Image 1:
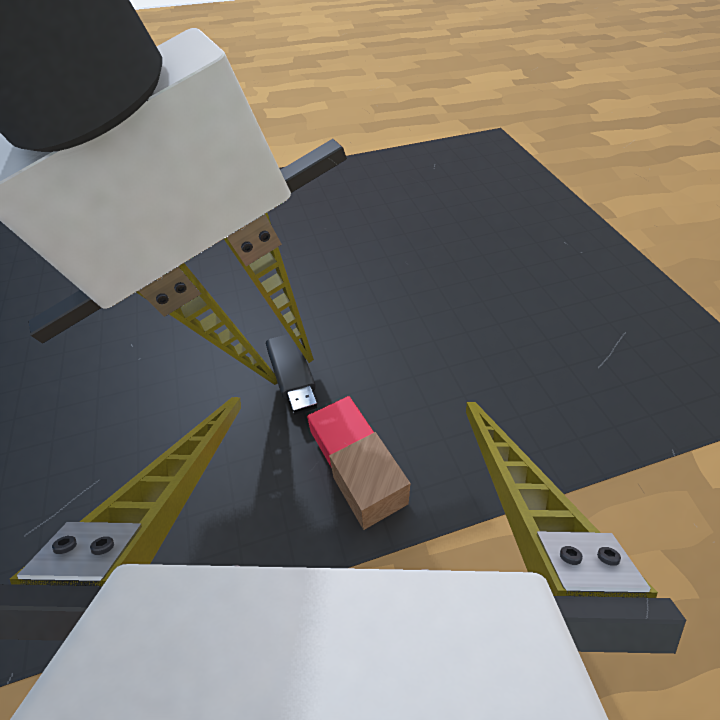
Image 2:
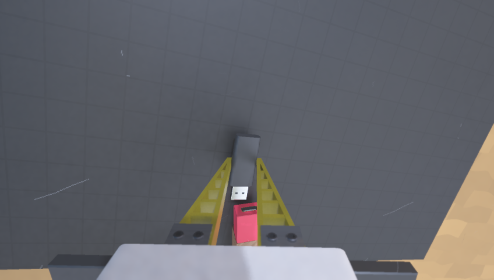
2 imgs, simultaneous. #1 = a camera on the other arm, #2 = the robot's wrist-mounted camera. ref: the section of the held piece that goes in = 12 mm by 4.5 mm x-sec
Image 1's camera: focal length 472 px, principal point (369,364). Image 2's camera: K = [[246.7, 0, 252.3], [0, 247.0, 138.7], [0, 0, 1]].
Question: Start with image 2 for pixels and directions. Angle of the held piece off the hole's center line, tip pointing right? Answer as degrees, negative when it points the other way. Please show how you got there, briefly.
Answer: Tip at (237,198)
50 mm back along its center line: (248,136)
If it were straight, that would be at (237,136)
The difference has a component of 10.6 px right
At about 1.42 px/mm, that's 10.6 / 1.42 = 7.5 mm
Its rear end leans asin(7.5 / 50) = 9° that way, so its tip points left
=> -9
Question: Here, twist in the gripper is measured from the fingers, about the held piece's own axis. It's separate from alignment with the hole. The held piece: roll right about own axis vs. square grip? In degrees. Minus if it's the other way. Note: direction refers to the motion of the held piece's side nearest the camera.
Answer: 17
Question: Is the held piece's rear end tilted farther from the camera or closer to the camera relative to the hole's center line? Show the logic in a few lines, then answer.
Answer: Tip at (237,198)
50 mm back along its center line: (248,136)
If it were straight, that would be at (237,136)
The difference has a component of 1.1 px farther from the camera
At about 0.47 px/mm, that's 1.1 / 0.47 = 2.3 mm
Its rear end leans asin(2.3 / 50) = 3° that way, so its tip points closer to the camera
=> Farther
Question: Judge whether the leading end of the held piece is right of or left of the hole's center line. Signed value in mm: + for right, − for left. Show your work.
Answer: Tip at (237,198), hole at (249,208)
Gap along the axis ≈ 9.8 mm
Pushed straight in, it lands at (238,209)
Its miss has a component of 11.4 px left
Scale that way ≈ 1.28 px/mm
Offset = 11.4 / 1.28 = 8.9 mm
=> -8.9
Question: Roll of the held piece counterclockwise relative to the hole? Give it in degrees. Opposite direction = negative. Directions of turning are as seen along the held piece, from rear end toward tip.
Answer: 2
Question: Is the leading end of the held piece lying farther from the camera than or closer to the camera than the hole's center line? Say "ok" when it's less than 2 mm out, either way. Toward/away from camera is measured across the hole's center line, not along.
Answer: ok
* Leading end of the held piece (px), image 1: (305,409)
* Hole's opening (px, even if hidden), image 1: (329,413)
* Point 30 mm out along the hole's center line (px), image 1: (304,373)
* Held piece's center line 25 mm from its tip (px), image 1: (292,373)
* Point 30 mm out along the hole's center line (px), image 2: (249,174)
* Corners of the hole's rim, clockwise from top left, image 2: (241,208), (256,205), (257,209), (242,211)
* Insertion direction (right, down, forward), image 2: [-0.02, 0.94, 0.34]
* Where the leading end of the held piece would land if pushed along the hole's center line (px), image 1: (314,423)
